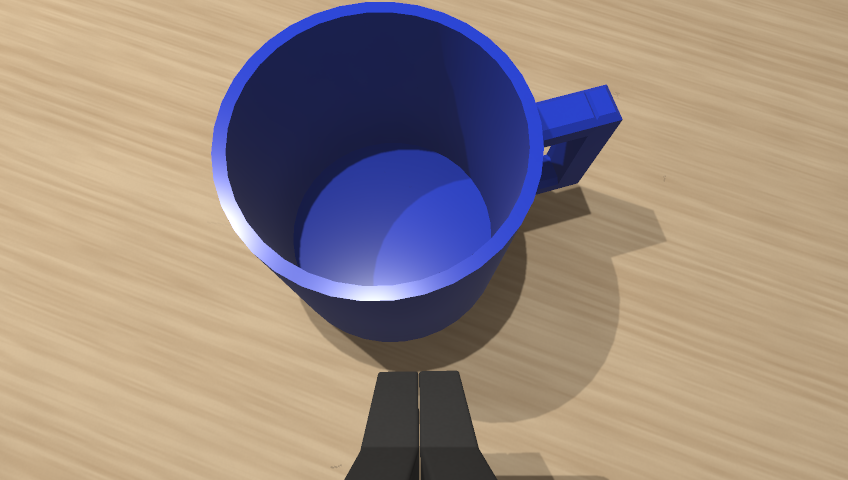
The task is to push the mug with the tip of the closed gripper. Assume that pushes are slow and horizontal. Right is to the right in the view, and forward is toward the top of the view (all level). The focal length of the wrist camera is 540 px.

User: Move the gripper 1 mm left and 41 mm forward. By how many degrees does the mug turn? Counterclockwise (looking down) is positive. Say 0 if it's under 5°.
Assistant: 0

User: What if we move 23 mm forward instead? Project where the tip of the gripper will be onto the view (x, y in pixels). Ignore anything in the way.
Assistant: (419, 308)

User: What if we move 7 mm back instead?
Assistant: (418, 425)

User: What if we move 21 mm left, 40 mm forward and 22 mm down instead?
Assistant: (353, 267)
